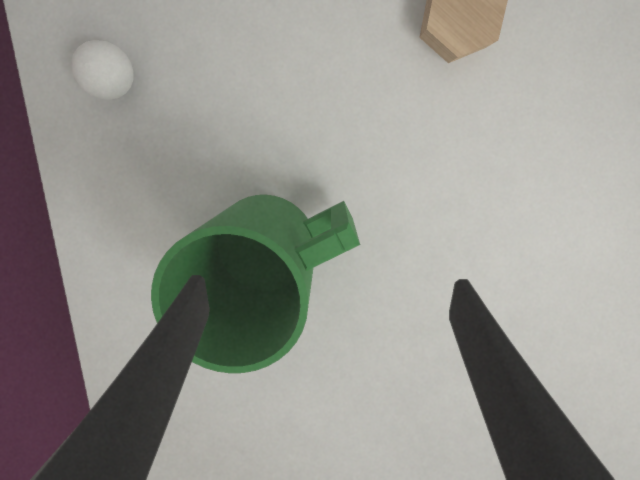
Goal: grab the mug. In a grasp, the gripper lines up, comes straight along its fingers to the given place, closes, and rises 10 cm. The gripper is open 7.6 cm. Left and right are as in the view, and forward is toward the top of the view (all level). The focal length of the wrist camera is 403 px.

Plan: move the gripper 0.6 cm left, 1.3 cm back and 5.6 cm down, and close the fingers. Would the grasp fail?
No
